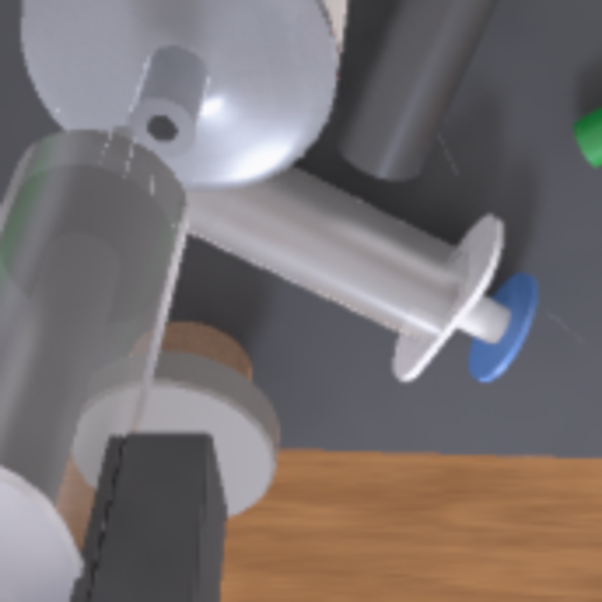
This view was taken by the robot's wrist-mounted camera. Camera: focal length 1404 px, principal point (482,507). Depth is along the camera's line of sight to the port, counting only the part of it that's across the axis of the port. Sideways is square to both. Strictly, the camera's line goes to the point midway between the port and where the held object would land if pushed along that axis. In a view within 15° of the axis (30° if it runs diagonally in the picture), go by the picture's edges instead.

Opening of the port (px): (162,128)
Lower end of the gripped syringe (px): (123,135)
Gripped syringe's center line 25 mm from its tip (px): (87,249)
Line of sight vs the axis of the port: 35°
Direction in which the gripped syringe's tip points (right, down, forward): [0.00, -0.74, 0.67]
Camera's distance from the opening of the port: 20.3 cm
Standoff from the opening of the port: 3 mm
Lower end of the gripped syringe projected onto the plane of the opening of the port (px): (126,125)
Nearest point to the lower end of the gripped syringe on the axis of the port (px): (159,139)
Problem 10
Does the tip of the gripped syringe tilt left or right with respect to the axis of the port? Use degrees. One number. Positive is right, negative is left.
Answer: 0
